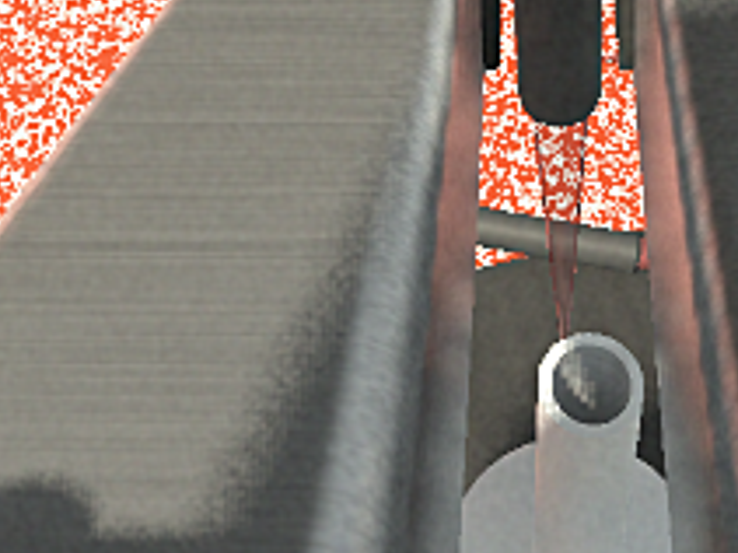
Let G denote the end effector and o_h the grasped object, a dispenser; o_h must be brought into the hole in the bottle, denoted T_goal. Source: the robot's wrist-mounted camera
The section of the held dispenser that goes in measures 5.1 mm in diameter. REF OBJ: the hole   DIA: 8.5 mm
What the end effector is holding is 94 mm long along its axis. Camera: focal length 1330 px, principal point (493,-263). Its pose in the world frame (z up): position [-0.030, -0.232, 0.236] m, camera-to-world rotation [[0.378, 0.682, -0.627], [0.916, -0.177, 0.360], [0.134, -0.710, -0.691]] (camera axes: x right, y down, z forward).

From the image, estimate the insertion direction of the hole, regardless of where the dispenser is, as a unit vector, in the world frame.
[0.16, 0.08, -0.98]
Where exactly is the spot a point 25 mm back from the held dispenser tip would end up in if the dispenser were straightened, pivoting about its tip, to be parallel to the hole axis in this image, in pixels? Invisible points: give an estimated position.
(572,199)
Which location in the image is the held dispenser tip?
(564,334)
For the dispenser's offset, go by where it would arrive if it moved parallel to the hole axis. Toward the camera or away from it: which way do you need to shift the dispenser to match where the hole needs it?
Toward
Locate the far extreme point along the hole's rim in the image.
(593,345)
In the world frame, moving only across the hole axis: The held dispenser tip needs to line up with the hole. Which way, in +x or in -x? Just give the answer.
+x
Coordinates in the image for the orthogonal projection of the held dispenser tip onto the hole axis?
(592,371)
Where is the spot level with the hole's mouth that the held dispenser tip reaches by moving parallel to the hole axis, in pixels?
(563,347)
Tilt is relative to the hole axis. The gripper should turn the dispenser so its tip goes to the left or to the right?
So the tip goes to the left.
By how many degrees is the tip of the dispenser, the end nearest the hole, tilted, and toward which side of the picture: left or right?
2° to the right
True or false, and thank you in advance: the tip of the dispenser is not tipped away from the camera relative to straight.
False
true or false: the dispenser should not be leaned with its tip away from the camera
true
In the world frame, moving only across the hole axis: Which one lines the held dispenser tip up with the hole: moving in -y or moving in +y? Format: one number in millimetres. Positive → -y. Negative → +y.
-1.0
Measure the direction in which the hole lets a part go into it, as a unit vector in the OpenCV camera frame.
[0.00, 0.79, 0.61]
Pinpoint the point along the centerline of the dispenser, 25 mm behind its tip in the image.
(561,216)
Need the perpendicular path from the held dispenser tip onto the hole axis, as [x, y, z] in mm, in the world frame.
[4.7, 1.0, 0.8]
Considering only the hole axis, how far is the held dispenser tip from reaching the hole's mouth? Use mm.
2.7 mm
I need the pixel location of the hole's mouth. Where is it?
(591,384)
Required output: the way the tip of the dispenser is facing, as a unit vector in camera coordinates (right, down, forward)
[0.04, 0.75, 0.66]
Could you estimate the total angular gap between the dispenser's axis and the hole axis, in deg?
5
